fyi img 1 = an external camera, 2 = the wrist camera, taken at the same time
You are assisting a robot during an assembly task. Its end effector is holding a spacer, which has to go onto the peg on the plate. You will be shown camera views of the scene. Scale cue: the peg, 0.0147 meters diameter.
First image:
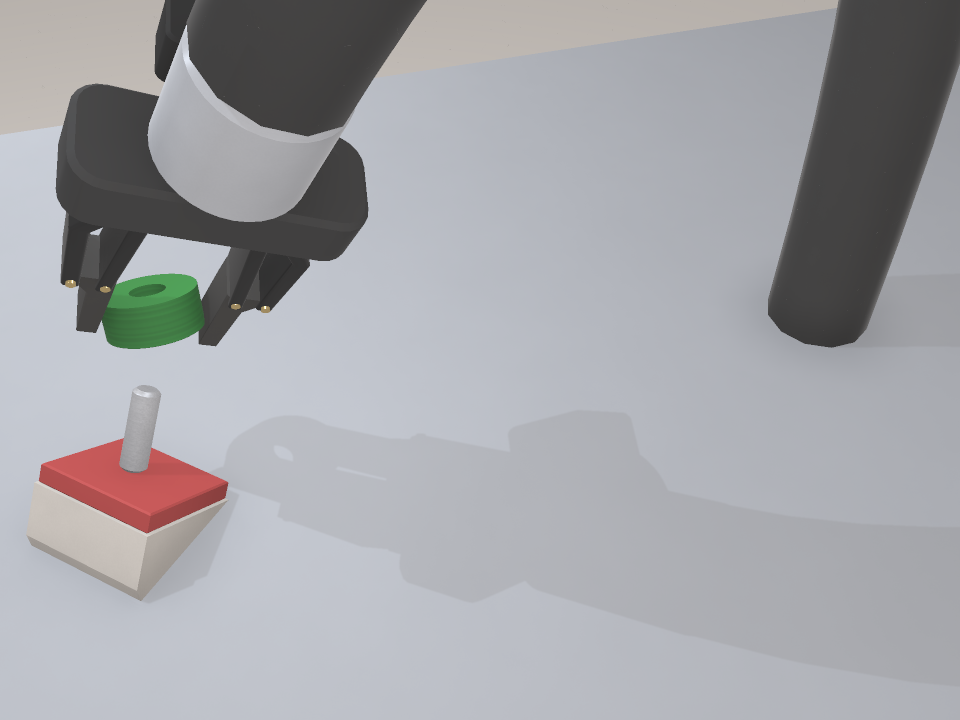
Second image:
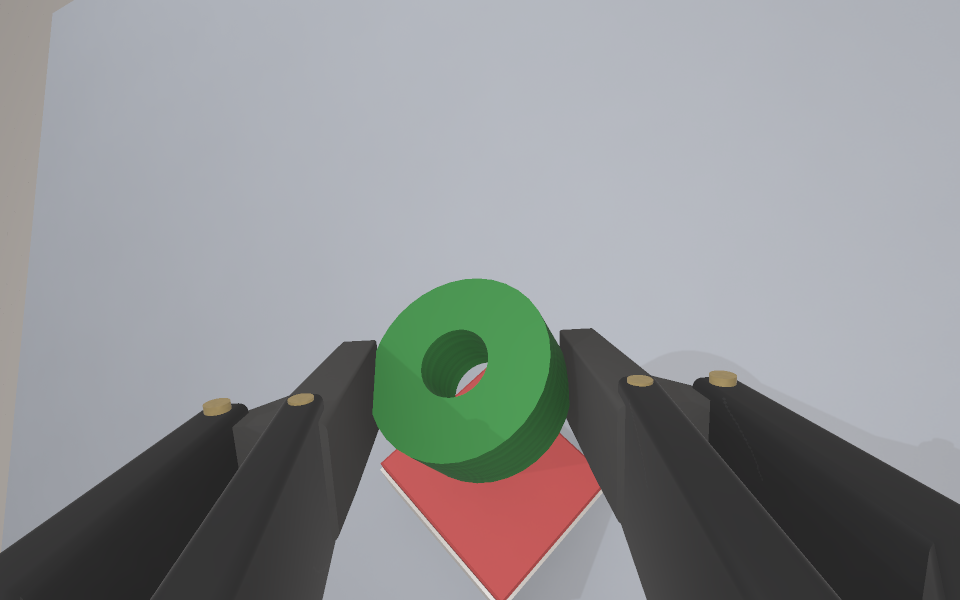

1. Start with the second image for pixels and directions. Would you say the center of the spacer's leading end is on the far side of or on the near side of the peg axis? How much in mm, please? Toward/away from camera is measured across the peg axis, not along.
2.2 mm to the near side
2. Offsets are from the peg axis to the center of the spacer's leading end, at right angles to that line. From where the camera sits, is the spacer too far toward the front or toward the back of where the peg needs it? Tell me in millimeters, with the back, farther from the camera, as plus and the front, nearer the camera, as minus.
-2.2 mm
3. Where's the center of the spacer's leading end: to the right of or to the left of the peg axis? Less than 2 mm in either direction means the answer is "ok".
ok
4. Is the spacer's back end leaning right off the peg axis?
no
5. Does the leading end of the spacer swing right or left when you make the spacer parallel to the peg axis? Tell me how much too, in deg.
21 degrees left
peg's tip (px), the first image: (147, 388)
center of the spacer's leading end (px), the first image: (156, 329)
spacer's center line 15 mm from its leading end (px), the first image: (150, 302)
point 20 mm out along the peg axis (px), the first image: (154, 353)
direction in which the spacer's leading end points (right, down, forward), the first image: [0.08, 0.91, 0.41]
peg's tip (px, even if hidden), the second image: (488, 424)
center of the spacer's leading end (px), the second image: (485, 392)
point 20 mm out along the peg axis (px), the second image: (489, 403)
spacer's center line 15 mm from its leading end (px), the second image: (464, 372)
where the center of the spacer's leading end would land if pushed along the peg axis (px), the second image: (484, 430)
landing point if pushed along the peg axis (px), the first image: (145, 390)
